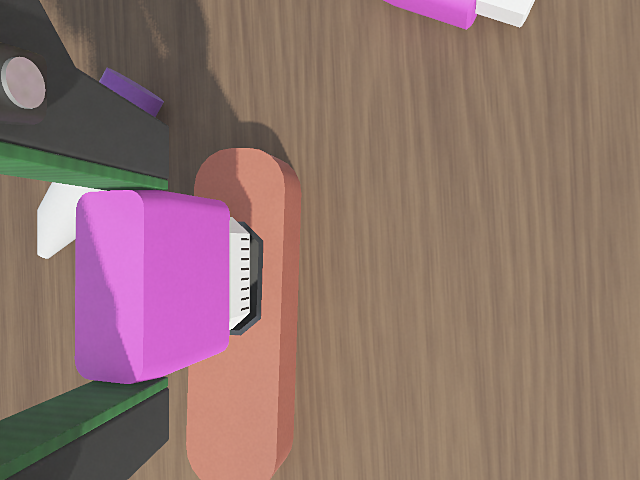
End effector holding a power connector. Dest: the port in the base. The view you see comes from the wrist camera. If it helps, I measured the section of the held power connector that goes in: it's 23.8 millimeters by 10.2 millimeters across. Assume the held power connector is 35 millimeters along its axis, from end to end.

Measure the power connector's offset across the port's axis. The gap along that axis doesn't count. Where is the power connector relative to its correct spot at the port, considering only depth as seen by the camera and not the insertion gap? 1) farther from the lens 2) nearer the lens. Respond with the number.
2
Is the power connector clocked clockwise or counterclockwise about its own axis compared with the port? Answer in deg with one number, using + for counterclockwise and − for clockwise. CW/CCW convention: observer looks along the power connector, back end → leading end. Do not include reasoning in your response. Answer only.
+1.9
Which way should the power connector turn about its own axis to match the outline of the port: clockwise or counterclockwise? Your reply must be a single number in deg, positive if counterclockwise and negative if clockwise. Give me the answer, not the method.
-1.9
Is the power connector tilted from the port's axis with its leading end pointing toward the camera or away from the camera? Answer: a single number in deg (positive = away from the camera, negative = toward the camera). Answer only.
-3.2
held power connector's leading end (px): (228, 272)
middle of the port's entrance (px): (236, 278)
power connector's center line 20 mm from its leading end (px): (171, 279)
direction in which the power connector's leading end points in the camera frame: [0.32, 0.01, 0.95]
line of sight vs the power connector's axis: 29.5°
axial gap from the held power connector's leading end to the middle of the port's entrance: 9.6 mm
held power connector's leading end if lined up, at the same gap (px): (217, 281)
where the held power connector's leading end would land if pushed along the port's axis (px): (246, 270)
